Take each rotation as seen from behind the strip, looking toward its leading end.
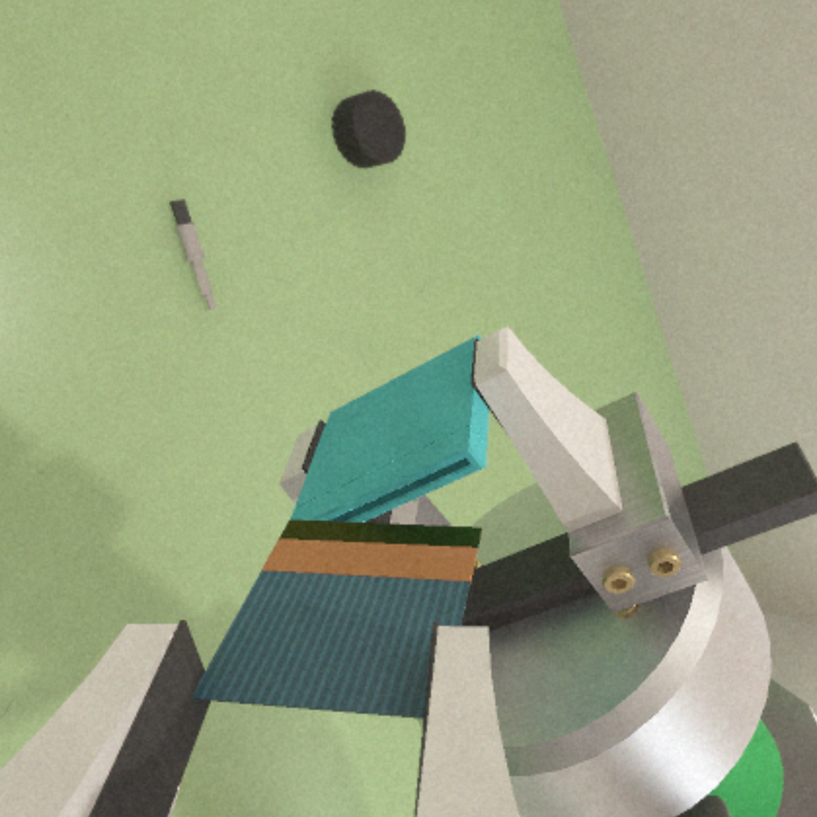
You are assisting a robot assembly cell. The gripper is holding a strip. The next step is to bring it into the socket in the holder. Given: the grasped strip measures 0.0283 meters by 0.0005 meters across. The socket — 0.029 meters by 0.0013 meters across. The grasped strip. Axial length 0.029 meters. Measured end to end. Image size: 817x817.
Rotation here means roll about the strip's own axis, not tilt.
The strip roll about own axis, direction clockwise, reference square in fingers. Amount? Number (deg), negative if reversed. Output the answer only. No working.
-5

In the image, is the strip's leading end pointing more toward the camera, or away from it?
away

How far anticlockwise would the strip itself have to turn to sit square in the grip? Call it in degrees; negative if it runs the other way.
-5
